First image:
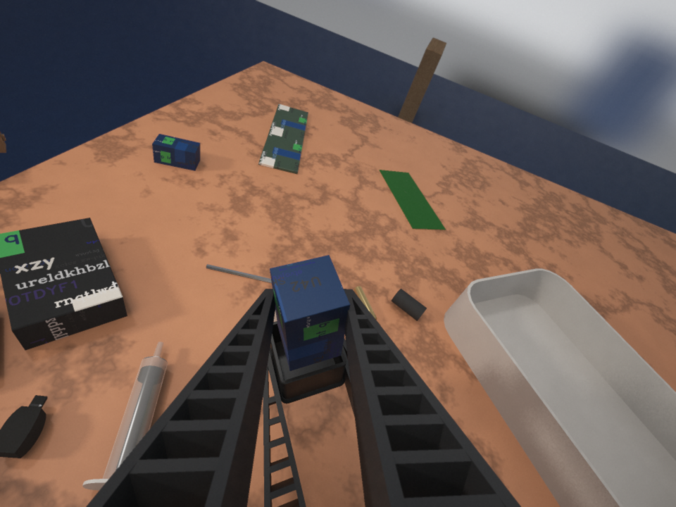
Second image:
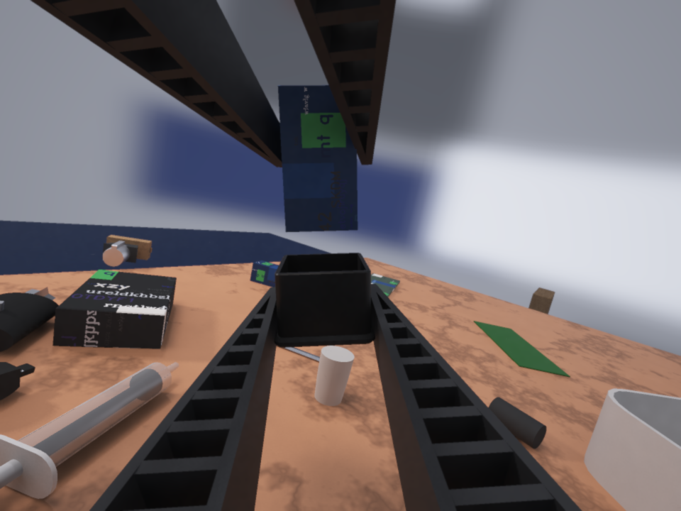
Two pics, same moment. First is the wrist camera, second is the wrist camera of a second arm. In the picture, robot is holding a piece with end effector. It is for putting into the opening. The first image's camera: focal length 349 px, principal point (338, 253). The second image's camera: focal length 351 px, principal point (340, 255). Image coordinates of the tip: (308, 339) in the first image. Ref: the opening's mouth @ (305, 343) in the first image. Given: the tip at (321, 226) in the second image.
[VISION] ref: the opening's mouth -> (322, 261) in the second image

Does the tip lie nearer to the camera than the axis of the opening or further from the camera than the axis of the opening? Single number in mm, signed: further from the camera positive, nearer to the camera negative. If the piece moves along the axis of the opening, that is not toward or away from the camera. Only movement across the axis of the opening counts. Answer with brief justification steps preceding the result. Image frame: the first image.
The first image: tip at (308, 339), opening at (305, 343)
The second image: tip at (321, 226), opening at (322, 261)
Let g be the gap along the axis, d the offset away from the first image's camera, and s the offset to the right in the first image
s ≈ 1.3 mm
In the first image it looks 1.5 mm out along the axis: 0.42 g + 0.91 d - 0.01 s = 1.5
In the second image it looks 11.6 mm out along the axis: 0.98 g + 0.21 d - 0.06 s = 11.6
Solving: g = 12.8 mm, d = -4.3 mm
=> -4.3

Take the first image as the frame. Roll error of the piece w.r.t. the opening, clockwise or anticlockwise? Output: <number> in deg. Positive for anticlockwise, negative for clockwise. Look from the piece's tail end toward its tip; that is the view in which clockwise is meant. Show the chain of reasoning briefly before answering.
Across its tip, its midline runs from (283, 346) to (332, 332)
Matched to the opening, that would run from (283, 346) to (332, 332)
So it's rolled about 0°
=> 0

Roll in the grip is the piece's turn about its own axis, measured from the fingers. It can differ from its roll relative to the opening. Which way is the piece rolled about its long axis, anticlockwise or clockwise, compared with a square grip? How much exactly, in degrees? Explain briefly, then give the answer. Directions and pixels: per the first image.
Across its tip, its midline runs from (283, 346) to (332, 332)
Square in the fingers, that would run from (282, 339) to (334, 339)
So it's rolled about 17° anticlockwise
=> 17 deg anticlockwise

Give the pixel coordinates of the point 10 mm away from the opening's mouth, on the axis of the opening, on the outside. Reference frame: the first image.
(305, 333)

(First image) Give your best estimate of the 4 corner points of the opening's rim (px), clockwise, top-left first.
(270, 325), (324, 310), (343, 361), (283, 380)

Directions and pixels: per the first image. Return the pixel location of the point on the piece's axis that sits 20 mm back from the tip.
(308, 316)

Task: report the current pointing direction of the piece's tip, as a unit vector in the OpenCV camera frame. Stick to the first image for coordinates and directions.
[-0.07, 0.63, 0.77]

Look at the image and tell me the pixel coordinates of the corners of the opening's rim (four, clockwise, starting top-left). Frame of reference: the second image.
(287, 255), (357, 253), (366, 270), (279, 272)

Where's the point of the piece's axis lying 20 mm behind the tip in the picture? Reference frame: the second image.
(319, 164)

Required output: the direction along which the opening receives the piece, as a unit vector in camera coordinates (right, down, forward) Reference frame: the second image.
[0.02, 0.98, 0.20]

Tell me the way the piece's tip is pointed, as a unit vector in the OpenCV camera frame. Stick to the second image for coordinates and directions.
[0.02, 0.98, 0.20]

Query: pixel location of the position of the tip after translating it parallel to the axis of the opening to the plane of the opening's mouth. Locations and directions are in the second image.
(322, 264)

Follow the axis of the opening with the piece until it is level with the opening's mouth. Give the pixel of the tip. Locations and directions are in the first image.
(308, 352)
